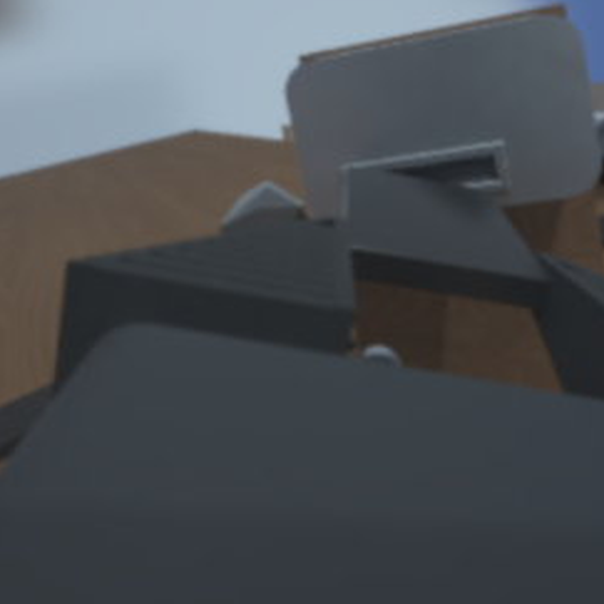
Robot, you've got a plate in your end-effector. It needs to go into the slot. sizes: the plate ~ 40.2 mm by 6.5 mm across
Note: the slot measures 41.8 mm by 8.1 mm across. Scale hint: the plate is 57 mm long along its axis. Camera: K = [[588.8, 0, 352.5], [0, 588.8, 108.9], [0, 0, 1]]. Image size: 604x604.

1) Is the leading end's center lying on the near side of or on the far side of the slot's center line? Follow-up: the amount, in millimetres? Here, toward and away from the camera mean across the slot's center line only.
2.5 mm to the far side
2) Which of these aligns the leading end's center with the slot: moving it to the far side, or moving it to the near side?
near side
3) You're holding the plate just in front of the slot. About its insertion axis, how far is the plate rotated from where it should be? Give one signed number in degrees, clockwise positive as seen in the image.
+22°
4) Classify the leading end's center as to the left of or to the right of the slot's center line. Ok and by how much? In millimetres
1.9 mm left
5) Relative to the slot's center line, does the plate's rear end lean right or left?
right
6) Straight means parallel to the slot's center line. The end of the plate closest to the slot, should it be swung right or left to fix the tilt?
It should be swung right.
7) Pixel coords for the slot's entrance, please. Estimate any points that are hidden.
(424, 178)
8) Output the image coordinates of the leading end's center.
(415, 188)
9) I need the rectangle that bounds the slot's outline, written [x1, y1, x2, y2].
[353, 153, 499, 201]
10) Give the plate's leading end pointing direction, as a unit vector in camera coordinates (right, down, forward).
[0.00, -0.17, 0.99]
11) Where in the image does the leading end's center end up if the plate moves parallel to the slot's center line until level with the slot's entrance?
(416, 184)
